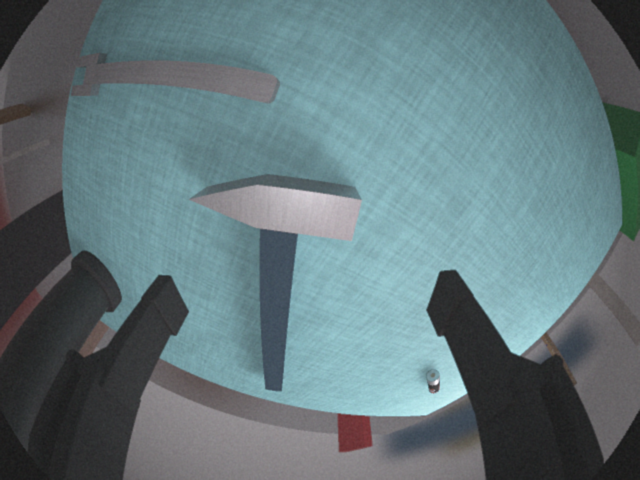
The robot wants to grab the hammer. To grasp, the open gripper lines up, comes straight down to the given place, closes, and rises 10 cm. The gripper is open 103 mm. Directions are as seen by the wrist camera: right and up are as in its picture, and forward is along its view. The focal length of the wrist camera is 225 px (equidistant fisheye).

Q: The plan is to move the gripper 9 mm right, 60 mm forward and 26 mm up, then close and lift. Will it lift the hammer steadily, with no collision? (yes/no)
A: yes
